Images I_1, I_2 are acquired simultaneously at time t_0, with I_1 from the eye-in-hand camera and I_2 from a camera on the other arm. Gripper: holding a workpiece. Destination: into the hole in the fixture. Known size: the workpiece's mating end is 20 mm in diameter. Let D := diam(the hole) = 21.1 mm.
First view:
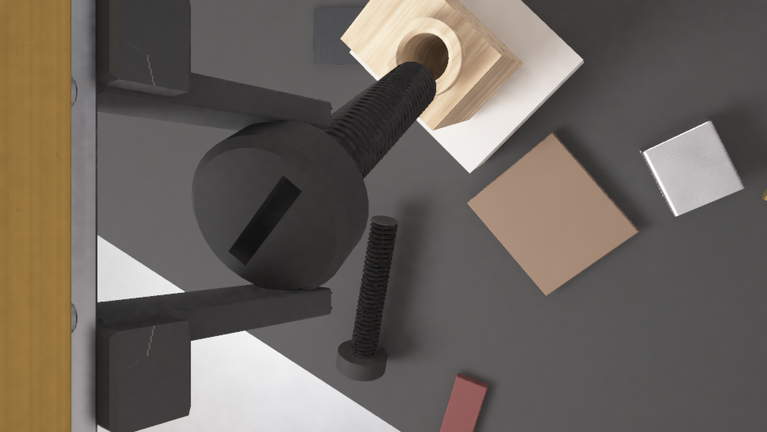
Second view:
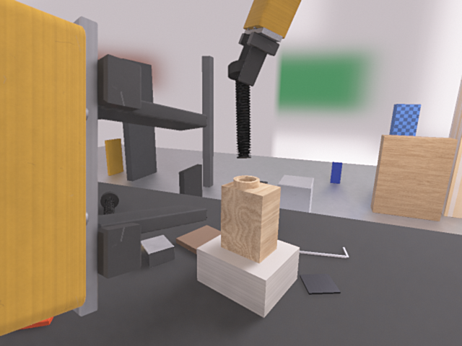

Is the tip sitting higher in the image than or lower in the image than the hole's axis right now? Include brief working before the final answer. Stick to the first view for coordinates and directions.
Tip at (412, 86), hole at (423, 57)
Gap along the axis ≈ 24.4 mm
Pushed straight in, it lands at (428, 85)
Its miss has a component of 27.5 px toward the bottom of the picture
Scale that way ≈ 2.4 px/mm
Offset = 27.5 / 2.4 = 11.5 mm
Answer: lower
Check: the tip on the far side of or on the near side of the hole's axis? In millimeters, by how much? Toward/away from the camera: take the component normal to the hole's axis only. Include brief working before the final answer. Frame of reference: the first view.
The first view: tip at (412, 86), hole at (423, 57)
The second view: tip at (243, 158), hole at (246, 178)
Let g be the gap along the axis, d the offset away from the first view's camera, and s the offset downward in the first view
s ≈ 11.4 mm
In the first view it looks 2.5 mm out along the axis: 0.27 g + 0.96 d - 0.08 s = 2.5
In the second view it looks 26.5 mm out along the axis: 0.96 g + 0.02 d + 0.27 s = 26.5
Solving: g = 24.5 mm, d = -3.3 mm
Answer: 3.3 mm to the near side
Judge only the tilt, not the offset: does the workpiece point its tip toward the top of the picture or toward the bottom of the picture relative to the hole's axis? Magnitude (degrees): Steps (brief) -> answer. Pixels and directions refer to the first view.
Tip at (412, 86)
50 mm back along its center line: (370, 124)
If it were straight, that would be at (366, 86)
The difference has a component of 38.0 px toward the bottom of the picture
At about 3.23 px/mm, that's 38.0 / 3.23 = 11.8 mm
Its rear end leans asin(11.8 / 50) = 14° that way, so its tip points toward the top of the picture
Answer: 14 deg up
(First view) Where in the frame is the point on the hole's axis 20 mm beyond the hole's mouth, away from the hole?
(410, 55)
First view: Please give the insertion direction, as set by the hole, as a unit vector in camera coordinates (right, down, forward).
[0.33, -0.21, 0.92]
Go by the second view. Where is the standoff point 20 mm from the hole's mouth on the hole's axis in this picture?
(247, 163)
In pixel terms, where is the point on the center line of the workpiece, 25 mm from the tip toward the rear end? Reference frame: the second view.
(243, 138)
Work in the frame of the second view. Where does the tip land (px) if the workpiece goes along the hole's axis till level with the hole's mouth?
(243, 176)
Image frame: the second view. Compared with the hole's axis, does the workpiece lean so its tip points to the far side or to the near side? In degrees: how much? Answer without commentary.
13 deg to the near side
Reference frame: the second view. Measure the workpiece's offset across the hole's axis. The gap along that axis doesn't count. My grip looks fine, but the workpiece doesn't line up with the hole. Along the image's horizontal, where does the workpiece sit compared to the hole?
To the left of it.
